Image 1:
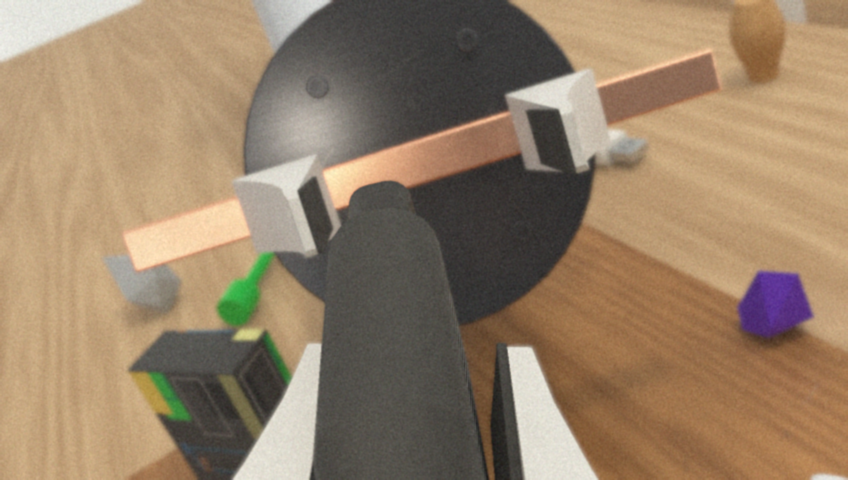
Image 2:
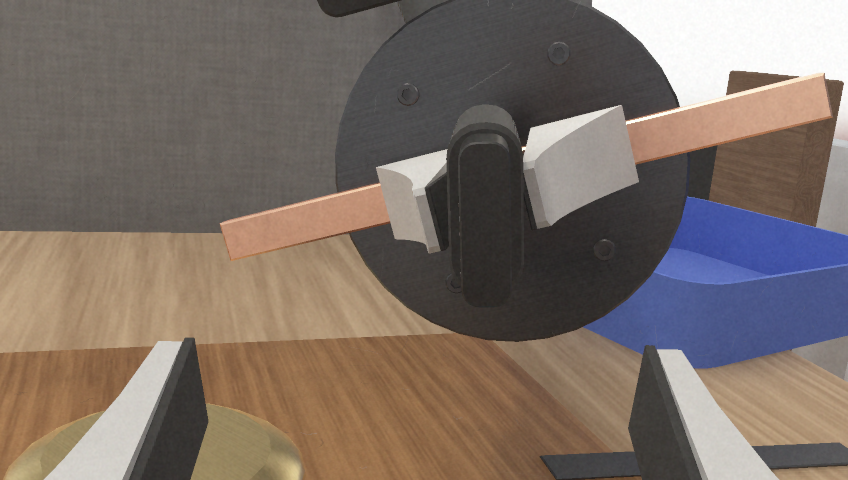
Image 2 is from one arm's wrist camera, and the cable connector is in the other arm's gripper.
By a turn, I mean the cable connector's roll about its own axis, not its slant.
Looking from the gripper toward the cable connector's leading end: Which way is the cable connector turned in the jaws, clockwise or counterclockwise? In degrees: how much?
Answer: 13° counterclockwise
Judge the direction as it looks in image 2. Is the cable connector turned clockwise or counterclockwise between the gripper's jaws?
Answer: clockwise
